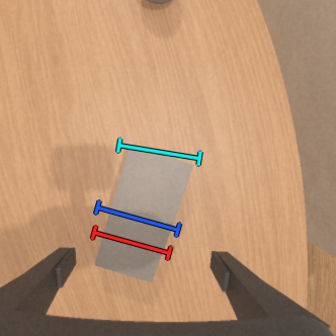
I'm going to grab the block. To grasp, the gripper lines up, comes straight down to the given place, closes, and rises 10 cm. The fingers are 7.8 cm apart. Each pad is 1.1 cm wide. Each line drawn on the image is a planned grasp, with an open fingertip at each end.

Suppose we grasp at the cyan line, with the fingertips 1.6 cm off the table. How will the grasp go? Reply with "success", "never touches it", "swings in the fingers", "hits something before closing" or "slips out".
slips out
